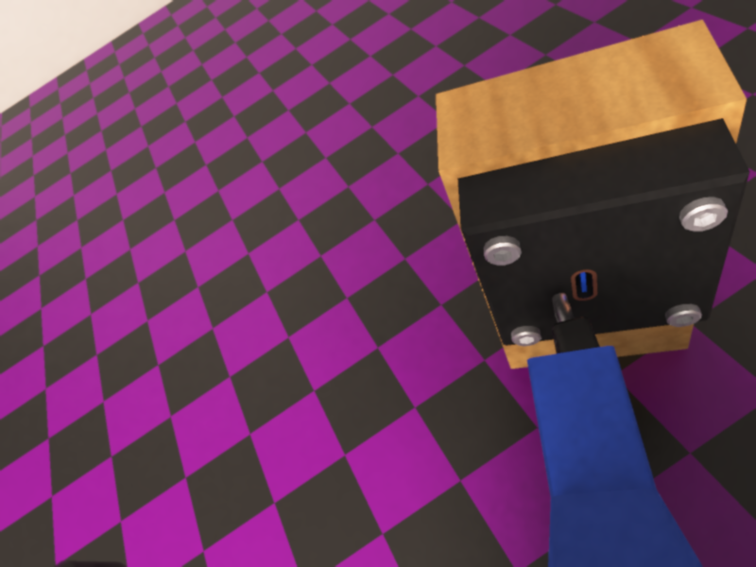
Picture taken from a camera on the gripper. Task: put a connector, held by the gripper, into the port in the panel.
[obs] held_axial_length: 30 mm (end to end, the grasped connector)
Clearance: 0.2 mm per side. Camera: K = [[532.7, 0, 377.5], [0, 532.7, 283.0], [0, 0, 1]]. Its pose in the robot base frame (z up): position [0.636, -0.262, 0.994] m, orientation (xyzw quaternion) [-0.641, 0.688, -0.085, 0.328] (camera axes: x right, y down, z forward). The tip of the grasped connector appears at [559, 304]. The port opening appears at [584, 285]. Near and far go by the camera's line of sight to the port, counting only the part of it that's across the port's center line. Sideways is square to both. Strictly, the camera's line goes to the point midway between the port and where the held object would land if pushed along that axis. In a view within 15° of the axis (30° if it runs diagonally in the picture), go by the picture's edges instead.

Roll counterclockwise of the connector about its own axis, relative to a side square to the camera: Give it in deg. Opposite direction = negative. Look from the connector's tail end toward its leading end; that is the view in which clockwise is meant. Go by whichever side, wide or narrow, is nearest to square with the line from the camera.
-5
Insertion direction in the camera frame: [0.04, -0.83, 0.56]
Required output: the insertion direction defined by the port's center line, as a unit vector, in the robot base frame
[1.00, 0.00, 0.00]
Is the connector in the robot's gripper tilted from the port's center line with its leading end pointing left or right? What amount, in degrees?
8 deg left
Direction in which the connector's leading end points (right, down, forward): [-0.09, -0.80, 0.59]
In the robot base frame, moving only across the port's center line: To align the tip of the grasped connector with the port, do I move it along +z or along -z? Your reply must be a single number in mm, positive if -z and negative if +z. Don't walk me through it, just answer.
-3.1
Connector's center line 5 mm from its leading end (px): [568, 327]
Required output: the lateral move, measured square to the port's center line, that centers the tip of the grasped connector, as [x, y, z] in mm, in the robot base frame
[0.0, -4.6, 3.1]
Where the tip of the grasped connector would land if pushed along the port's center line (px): [558, 298]
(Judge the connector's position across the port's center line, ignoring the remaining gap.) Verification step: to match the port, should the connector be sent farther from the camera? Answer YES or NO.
NO
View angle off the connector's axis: 60 deg
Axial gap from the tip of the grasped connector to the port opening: 1.2 mm
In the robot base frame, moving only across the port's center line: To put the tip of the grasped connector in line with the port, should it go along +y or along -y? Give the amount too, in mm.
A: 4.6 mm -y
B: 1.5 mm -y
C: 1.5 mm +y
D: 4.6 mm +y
A
